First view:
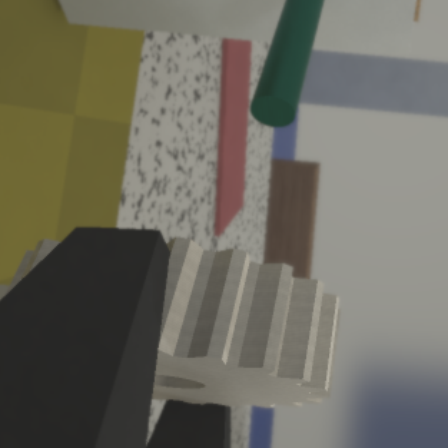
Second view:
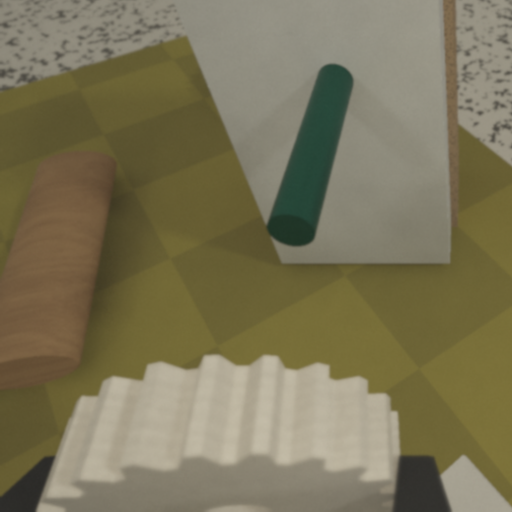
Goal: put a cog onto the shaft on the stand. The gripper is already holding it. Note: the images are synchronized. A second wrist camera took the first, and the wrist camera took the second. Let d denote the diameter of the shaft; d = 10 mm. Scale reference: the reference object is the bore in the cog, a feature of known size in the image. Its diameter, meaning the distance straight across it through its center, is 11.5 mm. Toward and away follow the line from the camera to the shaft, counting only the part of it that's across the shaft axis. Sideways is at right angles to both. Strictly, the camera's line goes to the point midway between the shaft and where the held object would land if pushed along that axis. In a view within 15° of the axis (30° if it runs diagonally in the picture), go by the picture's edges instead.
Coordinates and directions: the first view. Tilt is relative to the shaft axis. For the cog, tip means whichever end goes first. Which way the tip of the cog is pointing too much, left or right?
It points too much to the left.

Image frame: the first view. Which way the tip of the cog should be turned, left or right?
It should be turned to the right.

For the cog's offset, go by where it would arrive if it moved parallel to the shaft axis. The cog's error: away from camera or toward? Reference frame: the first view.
Away from the camera.

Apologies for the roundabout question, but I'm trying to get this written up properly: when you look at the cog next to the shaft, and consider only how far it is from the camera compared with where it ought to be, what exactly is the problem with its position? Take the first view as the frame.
It's too far from the camera

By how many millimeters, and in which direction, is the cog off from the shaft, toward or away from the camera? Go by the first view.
1.9 mm away from the camera

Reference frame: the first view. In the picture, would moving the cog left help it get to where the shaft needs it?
No

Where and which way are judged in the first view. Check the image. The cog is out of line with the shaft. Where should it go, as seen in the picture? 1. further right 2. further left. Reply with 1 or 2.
1

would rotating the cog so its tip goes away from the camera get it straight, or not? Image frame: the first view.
yes
